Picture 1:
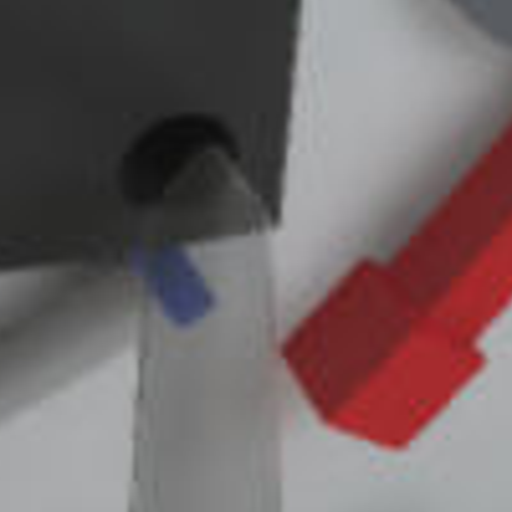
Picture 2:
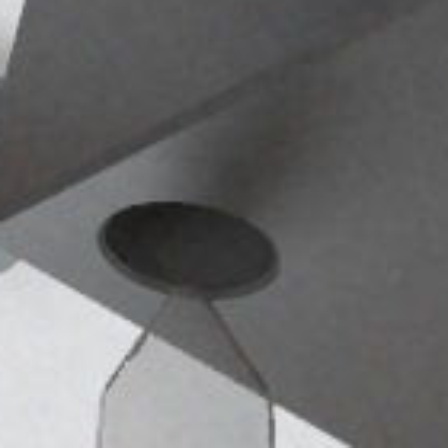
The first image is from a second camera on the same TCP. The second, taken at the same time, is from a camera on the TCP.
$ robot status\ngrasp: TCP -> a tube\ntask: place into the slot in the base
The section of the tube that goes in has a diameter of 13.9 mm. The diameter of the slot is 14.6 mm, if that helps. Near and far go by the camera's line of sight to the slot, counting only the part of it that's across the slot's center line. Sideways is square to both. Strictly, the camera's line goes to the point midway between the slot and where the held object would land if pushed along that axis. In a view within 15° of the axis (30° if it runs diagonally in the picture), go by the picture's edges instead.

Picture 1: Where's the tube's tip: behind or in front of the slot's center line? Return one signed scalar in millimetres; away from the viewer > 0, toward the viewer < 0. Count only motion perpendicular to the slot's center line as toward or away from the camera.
-1.2
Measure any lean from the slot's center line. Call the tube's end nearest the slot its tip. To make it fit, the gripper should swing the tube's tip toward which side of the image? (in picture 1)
Left
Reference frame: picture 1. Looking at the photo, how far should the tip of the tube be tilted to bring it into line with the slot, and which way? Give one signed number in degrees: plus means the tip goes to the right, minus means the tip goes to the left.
-21°
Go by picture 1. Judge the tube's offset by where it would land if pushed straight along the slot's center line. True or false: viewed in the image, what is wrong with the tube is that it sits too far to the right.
True
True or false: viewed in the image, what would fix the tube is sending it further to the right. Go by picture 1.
False
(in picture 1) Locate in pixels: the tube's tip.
(209, 154)
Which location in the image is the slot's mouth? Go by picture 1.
(181, 166)
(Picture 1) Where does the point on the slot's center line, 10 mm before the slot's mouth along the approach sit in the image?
(208, 213)
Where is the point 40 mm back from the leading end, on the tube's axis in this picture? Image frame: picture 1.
(206, 420)
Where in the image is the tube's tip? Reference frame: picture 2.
(187, 300)
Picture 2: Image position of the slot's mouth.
(188, 252)
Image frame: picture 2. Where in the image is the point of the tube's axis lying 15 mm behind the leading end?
(185, 438)
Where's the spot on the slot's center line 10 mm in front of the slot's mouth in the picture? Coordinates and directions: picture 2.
(170, 364)
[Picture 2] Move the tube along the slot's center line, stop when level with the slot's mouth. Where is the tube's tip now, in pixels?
(191, 276)
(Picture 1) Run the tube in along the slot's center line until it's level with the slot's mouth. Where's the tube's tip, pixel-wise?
(203, 144)
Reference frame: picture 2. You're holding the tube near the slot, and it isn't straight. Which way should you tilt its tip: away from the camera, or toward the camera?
toward
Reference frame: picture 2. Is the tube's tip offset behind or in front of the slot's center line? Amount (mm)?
Behind, 3.9 mm
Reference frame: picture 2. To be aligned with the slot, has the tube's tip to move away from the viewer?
No
